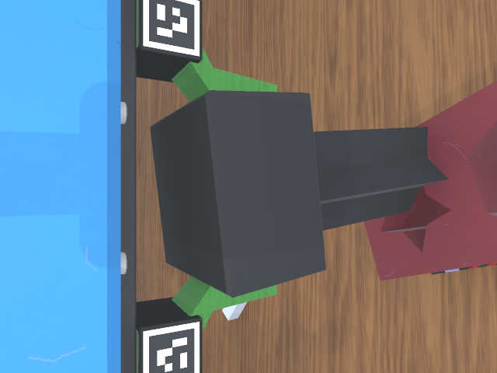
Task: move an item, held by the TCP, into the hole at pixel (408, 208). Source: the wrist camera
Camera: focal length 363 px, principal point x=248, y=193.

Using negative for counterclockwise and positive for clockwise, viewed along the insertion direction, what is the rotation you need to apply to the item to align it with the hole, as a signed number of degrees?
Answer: -19°

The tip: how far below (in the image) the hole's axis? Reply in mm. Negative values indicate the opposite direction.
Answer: -18.8

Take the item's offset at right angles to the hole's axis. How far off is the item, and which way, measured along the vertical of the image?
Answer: 18.8 mm toward the top

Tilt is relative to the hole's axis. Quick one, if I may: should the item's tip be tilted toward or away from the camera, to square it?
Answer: Toward

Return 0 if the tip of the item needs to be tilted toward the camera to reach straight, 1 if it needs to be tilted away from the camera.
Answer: 0

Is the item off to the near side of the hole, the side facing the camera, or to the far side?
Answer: near

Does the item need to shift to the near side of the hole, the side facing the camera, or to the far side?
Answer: far

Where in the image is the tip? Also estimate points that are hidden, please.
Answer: x=407, y=166

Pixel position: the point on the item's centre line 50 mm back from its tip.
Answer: x=322, y=177

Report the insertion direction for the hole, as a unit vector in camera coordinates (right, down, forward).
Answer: [0.88, -0.04, 0.48]

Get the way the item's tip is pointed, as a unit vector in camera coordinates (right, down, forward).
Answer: [0.86, -0.12, 0.50]

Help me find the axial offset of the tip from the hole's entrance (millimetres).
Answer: 2.0 mm

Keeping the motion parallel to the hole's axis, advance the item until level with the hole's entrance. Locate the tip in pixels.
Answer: x=410, y=166

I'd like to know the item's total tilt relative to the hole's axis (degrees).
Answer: 5 degrees
